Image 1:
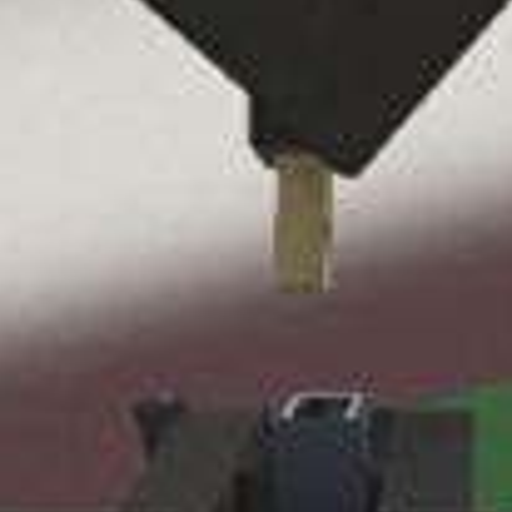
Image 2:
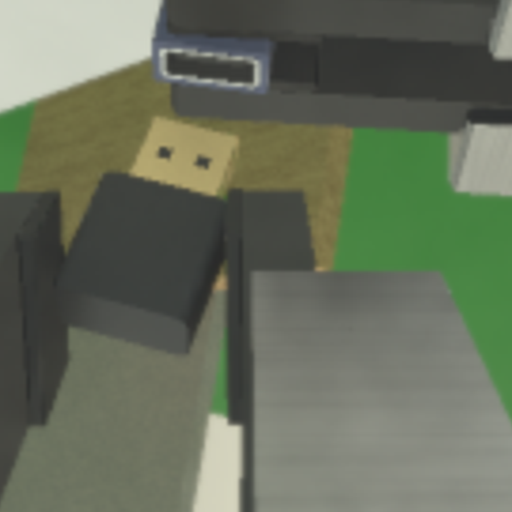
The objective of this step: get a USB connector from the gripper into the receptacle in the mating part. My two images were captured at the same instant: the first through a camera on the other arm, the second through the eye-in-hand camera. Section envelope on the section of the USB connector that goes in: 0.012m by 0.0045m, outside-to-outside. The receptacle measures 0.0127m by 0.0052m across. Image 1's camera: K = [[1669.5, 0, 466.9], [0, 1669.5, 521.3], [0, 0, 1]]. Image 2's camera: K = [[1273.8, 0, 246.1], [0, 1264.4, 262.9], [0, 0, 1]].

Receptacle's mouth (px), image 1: (323, 405)
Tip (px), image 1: (302, 292)
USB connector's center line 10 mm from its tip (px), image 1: (305, 182)
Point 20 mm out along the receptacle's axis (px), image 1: (319, 189)
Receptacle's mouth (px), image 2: (209, 67)
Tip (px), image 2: (197, 135)
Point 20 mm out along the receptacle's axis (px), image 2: (186, 184)
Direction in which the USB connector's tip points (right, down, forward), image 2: [0.29, -0.81, 0.52]
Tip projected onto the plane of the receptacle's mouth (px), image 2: (209, 75)
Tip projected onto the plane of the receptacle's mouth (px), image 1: (305, 405)

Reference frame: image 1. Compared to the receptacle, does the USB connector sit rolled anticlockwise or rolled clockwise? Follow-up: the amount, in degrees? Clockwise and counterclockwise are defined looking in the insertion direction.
Anticlockwise, 1 deg

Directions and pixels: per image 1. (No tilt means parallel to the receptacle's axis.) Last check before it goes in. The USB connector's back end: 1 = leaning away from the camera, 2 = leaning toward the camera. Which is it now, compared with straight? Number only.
1

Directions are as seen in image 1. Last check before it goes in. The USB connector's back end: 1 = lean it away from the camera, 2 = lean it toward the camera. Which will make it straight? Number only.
2

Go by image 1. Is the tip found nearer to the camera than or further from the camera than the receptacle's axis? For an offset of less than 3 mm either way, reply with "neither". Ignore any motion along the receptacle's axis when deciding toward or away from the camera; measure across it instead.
neither
